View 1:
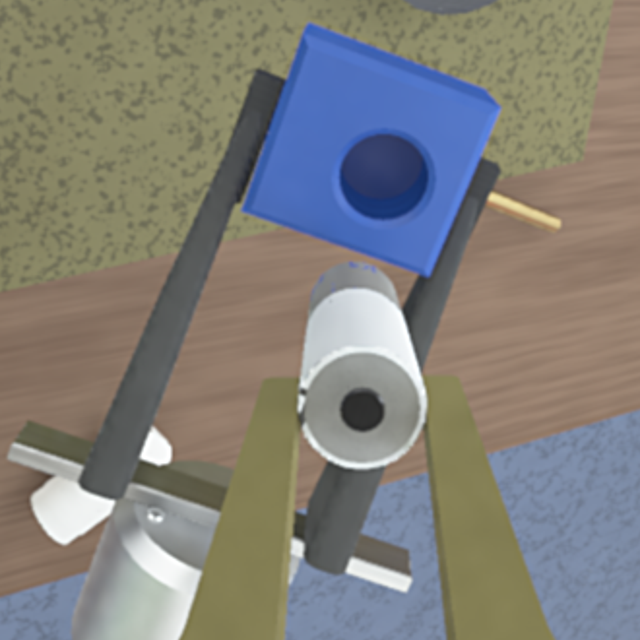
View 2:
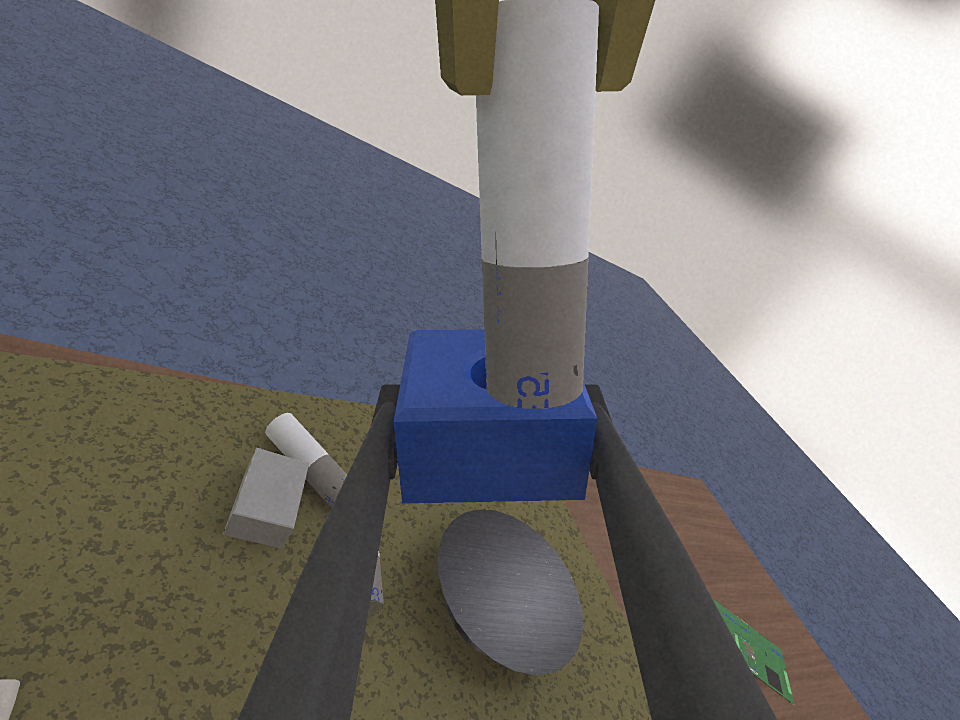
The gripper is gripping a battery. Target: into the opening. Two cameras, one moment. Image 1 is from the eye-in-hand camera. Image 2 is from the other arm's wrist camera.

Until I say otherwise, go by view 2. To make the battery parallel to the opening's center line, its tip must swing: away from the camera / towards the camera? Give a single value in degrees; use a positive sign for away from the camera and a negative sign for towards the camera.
8.5
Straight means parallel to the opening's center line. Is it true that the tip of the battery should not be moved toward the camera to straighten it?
Yes
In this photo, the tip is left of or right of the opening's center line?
right
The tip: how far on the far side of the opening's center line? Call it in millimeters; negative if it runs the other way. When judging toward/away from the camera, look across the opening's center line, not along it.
-27.9
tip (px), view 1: (353, 304)
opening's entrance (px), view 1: (383, 179)
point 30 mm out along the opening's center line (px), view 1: (388, 216)
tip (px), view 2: (534, 387)
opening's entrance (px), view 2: (509, 367)
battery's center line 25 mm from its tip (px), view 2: (534, 275)
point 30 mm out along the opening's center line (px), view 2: (513, 265)
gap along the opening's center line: 12.4 mm
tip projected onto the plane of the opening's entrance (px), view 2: (531, 432)
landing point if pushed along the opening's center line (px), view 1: (353, 285)
